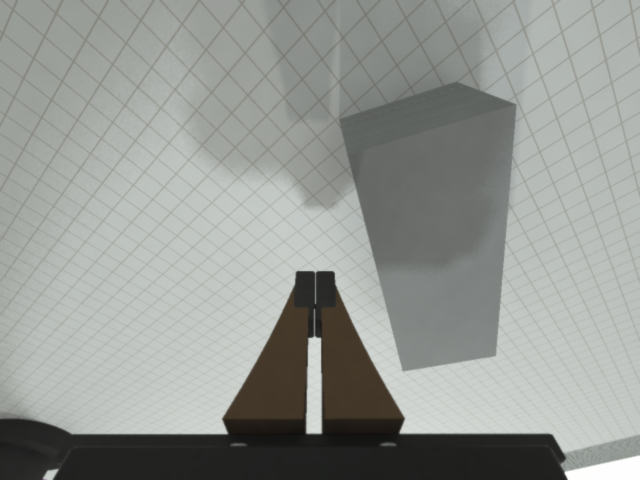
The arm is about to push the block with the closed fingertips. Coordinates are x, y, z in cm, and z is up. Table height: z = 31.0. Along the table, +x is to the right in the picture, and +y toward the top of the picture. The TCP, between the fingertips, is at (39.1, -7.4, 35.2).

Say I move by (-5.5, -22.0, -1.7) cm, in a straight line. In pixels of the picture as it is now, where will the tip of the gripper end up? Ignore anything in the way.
(259, 437)

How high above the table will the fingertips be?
2.5 cm

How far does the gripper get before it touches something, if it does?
All the way

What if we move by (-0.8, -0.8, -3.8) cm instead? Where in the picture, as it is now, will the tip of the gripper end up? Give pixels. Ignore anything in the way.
(301, 244)

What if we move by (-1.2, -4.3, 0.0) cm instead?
(294, 337)

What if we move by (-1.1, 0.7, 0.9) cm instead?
(288, 282)
